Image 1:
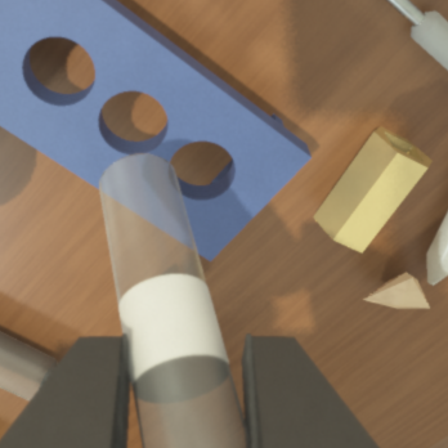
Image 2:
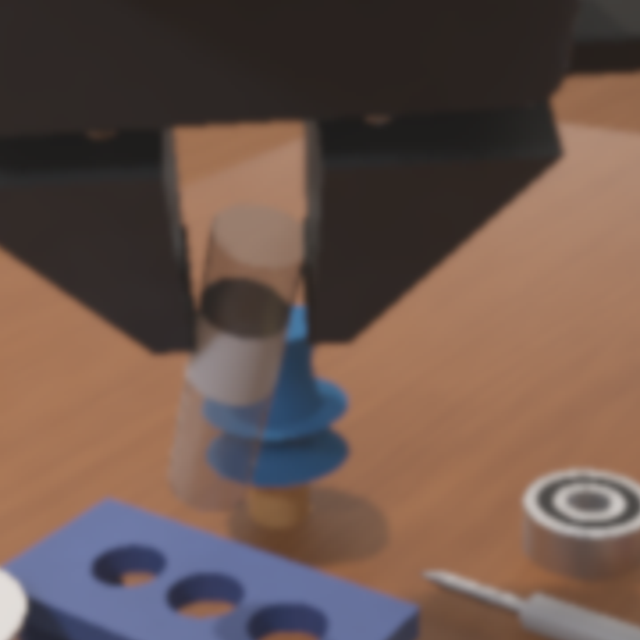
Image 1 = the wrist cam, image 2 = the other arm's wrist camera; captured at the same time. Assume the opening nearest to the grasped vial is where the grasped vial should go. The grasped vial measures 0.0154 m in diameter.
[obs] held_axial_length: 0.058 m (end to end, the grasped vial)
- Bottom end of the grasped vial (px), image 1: (137, 178)
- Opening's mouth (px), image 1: (133, 123)
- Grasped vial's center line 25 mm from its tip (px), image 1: (160, 282)
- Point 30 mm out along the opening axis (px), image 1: (122, 187)
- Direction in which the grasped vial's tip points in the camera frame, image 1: [-0.21, -0.72, 0.66]
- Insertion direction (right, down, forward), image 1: [0.00, -0.48, 0.88]
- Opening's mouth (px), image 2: (205, 594)
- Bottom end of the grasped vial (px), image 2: (208, 484)
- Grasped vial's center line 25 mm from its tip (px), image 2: (228, 389)
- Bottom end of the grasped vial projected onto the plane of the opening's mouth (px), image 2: (217, 595)
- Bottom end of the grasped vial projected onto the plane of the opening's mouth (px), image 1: (144, 126)
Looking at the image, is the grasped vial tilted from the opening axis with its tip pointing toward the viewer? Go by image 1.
Yes
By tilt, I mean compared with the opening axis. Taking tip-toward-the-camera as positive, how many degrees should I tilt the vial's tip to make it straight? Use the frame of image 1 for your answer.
-16 degrees
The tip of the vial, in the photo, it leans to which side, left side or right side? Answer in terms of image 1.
left
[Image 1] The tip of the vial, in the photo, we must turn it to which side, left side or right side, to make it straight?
right
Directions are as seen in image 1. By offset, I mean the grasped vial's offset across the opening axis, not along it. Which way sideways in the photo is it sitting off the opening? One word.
right
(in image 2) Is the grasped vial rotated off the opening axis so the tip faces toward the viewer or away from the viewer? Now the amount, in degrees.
Away, 19 degrees
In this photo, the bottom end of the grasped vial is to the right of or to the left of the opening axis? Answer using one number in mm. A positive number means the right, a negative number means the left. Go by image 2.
+2.5
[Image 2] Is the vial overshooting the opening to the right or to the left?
right
